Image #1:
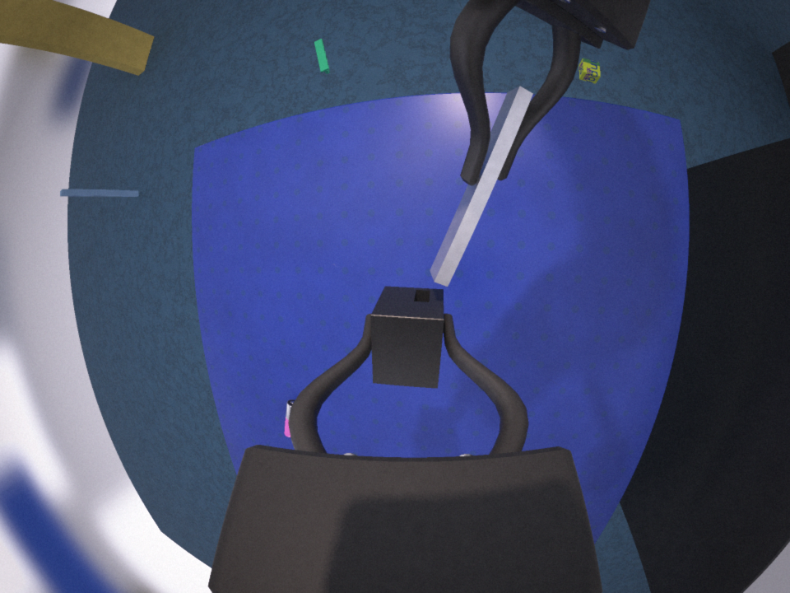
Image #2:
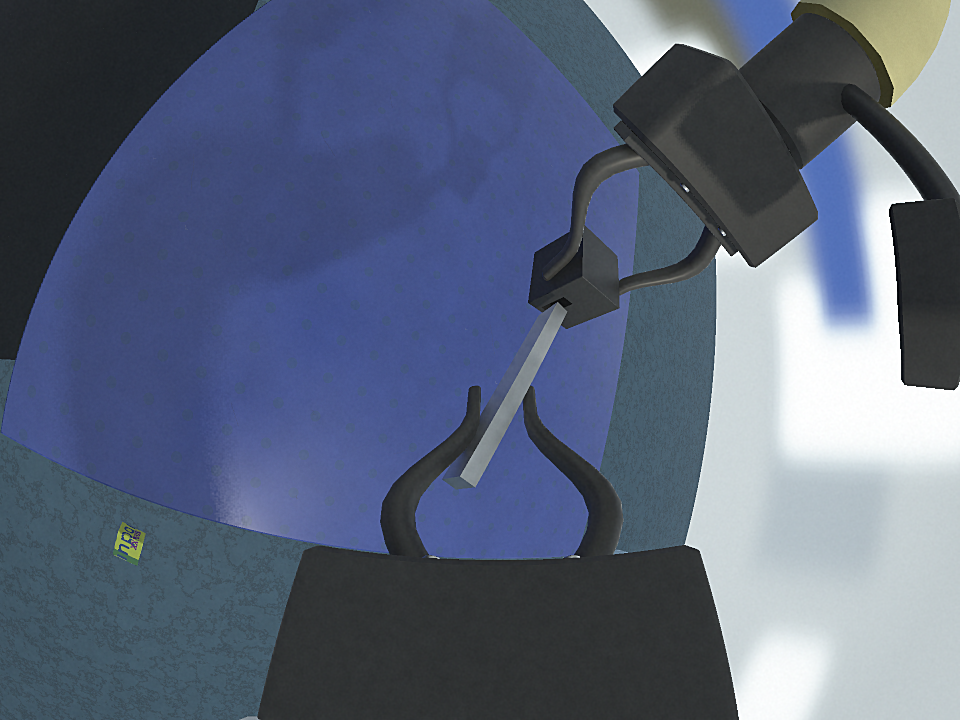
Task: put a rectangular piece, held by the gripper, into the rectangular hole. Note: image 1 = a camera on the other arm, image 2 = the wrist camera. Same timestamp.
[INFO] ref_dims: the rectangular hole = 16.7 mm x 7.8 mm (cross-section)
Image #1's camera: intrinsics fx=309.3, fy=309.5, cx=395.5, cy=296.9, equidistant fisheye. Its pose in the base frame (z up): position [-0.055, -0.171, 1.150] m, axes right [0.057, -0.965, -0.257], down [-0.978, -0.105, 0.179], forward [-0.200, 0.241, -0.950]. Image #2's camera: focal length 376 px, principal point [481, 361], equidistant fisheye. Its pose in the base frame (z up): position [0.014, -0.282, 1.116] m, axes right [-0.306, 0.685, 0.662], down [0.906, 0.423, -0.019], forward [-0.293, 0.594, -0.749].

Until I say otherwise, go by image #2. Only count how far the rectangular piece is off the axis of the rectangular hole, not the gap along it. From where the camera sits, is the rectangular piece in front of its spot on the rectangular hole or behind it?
in front
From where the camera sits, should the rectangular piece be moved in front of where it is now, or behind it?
behind
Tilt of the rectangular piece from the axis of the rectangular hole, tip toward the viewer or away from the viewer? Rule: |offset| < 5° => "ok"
away
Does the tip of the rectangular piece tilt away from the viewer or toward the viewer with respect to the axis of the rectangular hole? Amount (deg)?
away, 14°
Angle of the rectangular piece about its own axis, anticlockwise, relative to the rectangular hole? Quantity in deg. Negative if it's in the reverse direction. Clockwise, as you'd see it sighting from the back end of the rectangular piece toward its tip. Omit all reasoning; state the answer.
10
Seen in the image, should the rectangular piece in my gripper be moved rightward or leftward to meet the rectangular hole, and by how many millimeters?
Rightward, 1.9 mm
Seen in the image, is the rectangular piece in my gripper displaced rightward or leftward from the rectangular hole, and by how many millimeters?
Leftward, 1.9 mm
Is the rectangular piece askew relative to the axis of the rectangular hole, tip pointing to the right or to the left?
right
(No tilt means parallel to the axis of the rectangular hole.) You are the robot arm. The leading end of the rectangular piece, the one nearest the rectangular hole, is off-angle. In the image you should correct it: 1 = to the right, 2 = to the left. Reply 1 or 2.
2
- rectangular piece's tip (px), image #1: [438, 278]
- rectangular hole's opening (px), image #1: [422, 295]
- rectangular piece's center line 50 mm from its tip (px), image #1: [480, 185]
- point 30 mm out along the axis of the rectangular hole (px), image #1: [424, 239]
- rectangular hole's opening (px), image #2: [556, 305]
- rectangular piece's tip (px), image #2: [552, 313]
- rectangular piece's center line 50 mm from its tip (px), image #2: [514, 383]
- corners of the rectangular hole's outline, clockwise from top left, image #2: [541, 307], [563, 296], [572, 303], [550, 313]
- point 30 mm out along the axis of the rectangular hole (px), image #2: [552, 353]
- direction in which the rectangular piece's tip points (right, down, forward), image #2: [0.45, -0.69, 0.57]
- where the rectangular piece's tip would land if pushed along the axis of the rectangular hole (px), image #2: [554, 295]
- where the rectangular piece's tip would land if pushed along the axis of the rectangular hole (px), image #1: [437, 300]
